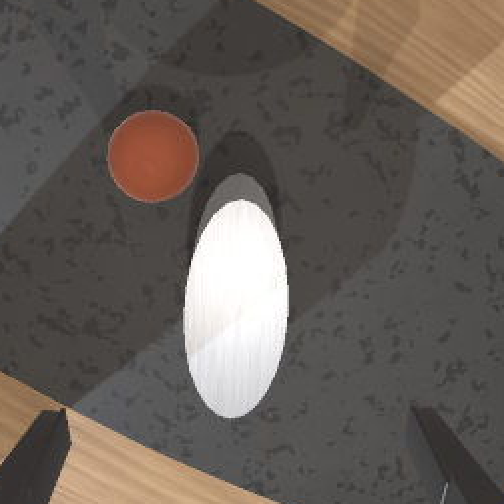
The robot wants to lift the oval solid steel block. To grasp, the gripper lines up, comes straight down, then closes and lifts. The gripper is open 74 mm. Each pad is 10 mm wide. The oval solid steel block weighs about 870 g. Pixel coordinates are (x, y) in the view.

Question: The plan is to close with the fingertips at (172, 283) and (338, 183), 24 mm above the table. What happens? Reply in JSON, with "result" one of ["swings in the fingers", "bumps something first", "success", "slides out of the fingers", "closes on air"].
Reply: {"result": "slides out of the fingers"}
